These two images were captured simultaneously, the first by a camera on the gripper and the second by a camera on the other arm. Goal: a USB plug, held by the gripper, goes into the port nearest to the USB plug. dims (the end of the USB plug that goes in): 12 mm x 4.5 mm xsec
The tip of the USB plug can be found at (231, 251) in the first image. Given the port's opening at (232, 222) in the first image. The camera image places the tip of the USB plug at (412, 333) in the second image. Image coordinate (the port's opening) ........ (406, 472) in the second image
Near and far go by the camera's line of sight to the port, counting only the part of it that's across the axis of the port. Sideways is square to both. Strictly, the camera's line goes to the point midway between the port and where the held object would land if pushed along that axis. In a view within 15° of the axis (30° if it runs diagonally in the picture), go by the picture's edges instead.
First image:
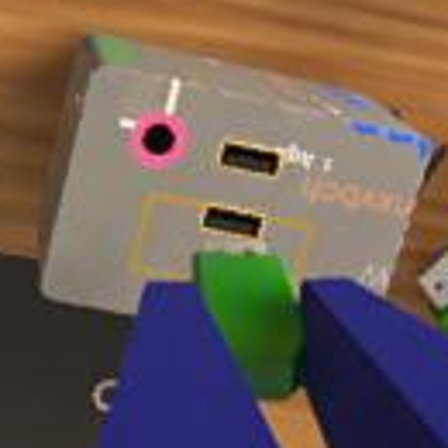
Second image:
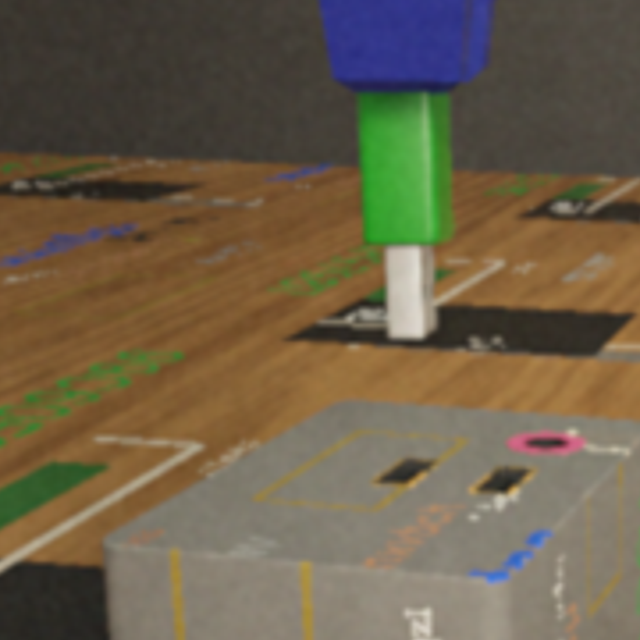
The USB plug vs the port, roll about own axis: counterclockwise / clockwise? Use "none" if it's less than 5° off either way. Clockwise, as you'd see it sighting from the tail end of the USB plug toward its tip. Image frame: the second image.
counterclockwise
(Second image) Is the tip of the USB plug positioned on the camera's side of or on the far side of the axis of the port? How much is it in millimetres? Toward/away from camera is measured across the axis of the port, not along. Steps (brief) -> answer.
The second image: tip at (412, 333), port at (406, 472)
The first image: tip at (231, 251), port at (232, 222)
Let g be the gap along the axis, d the offset away from the second image's camera, and s the offset to the right in the second image
s ≈ 1.3 mm
In the second image it looks 18.4 mm out along the axis: 0.96 g + 0.28 d = 18.4
In the first image it looks -2.8 mm across the axis (right is positive): -0.93 d + 0.36 s = -2.8
Solving: g = 18.1 mm, d = 3.5 mm
Final answer: 3.5 mm to the far side
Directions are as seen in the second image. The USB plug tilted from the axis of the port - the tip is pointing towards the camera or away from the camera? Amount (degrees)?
6° towards
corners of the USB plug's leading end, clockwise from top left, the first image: (200, 239), (263, 240), (262, 262), (199, 261)
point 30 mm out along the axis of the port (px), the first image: (263, 278)
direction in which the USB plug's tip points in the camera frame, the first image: [0.11, -0.28, 0.95]
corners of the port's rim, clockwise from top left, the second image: (372, 483), (406, 458), (439, 461), (407, 486)
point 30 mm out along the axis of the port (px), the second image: (400, 249)
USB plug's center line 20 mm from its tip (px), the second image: (407, 181)
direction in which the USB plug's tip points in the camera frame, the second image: [0.01, 0.98, 0.19]
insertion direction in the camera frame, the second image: [-0.02, 0.96, 0.29]
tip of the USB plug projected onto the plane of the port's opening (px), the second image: (416, 464)
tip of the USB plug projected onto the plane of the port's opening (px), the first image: (215, 218)
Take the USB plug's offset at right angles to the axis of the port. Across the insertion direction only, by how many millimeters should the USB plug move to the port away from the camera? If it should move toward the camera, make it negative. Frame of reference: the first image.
+2.4 mm
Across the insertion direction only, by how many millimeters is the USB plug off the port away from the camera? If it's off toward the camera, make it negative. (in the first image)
-2.4 mm
